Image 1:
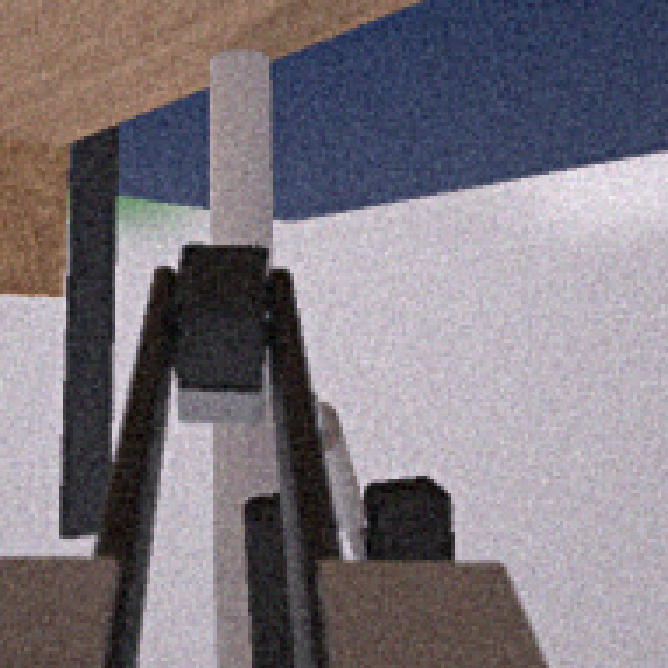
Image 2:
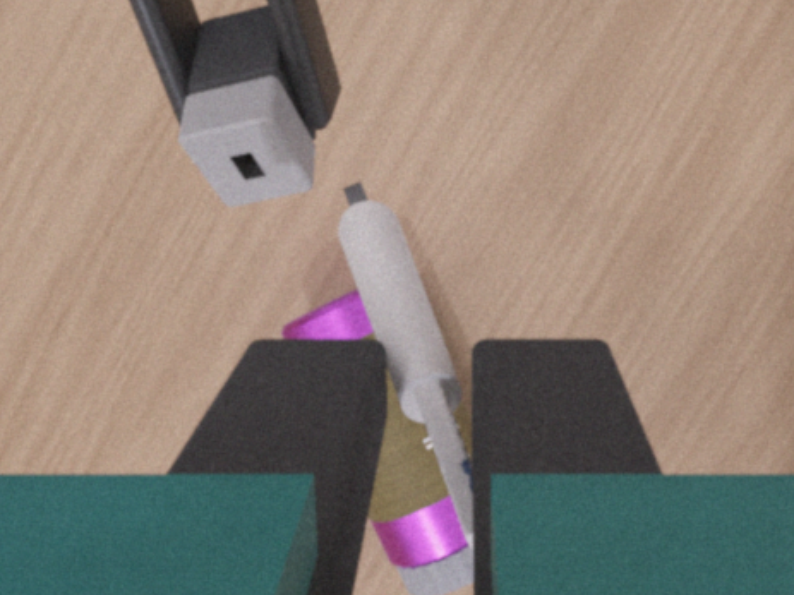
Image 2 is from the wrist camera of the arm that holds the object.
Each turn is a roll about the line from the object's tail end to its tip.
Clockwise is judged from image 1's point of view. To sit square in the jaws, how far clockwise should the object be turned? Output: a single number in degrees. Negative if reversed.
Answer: -11
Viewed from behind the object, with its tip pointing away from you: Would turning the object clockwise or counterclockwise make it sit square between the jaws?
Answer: Clockwise
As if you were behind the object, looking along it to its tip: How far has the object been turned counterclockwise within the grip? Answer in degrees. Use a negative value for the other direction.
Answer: +11
